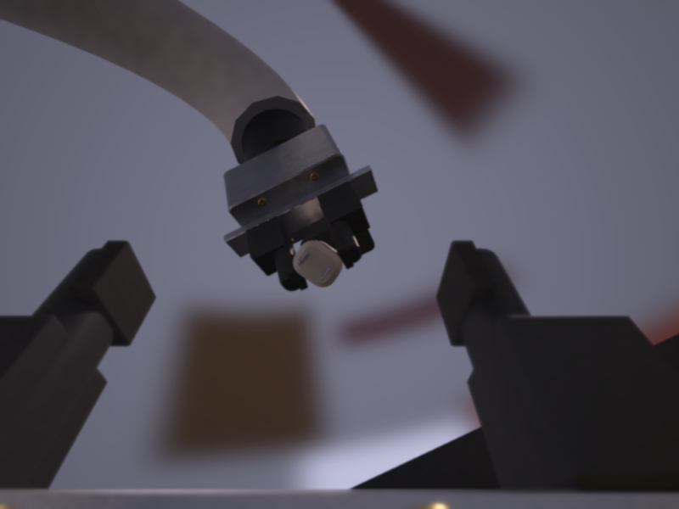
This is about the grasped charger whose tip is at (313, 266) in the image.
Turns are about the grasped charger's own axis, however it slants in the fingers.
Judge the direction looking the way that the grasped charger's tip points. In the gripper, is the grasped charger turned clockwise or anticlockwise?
clockwise

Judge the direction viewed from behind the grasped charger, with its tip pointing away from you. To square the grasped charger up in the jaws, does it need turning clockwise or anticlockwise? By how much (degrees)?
30 deg anticlockwise

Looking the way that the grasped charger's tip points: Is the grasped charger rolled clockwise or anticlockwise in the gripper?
clockwise

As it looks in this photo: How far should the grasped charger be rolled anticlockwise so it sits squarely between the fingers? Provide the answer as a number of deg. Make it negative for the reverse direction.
-30
